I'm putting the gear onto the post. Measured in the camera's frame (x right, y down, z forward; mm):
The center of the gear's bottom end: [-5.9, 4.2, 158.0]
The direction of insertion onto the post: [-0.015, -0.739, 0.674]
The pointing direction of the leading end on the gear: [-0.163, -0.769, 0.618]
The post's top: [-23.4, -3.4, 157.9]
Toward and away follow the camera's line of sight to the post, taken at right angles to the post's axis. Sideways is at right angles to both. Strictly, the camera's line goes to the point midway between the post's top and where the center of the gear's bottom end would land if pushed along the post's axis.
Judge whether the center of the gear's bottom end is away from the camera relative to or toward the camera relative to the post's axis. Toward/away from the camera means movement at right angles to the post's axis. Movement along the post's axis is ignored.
Away

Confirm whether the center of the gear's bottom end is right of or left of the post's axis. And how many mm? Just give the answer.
17.9 mm right

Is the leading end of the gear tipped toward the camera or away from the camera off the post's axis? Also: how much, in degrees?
3° toward

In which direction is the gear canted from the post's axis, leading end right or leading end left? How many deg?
9° left
